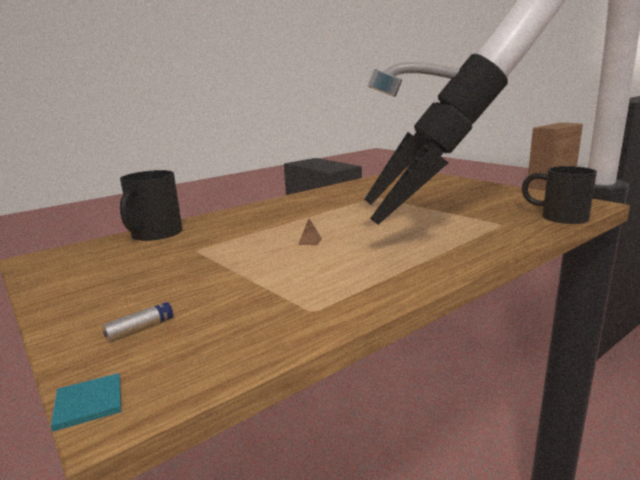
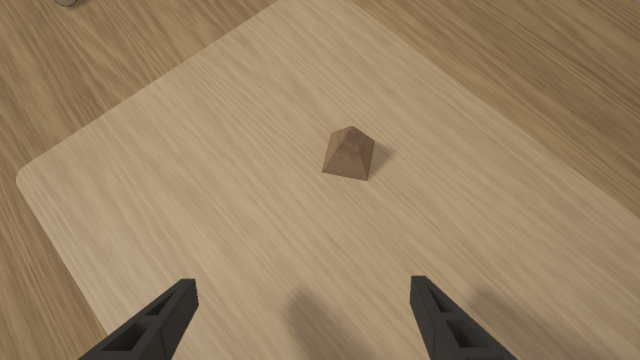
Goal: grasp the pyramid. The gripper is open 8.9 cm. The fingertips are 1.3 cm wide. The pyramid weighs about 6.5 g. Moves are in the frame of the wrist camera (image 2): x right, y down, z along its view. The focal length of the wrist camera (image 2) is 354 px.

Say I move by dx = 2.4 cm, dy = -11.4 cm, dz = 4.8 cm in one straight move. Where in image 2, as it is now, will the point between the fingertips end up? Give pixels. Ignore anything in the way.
[350, 57]

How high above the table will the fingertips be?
5.0 cm

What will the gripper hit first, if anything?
Nothing

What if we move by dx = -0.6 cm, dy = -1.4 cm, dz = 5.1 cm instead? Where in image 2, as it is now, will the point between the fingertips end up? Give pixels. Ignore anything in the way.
[296, 237]

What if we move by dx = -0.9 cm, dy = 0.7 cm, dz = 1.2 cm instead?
[285, 298]

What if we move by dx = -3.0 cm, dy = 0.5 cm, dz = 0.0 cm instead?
[232, 303]

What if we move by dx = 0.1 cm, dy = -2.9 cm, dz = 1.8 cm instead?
[306, 216]

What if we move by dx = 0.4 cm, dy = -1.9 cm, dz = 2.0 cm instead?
[312, 238]

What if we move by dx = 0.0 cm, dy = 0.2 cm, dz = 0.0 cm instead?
[303, 295]

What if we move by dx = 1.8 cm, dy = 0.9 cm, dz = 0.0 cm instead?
[347, 311]
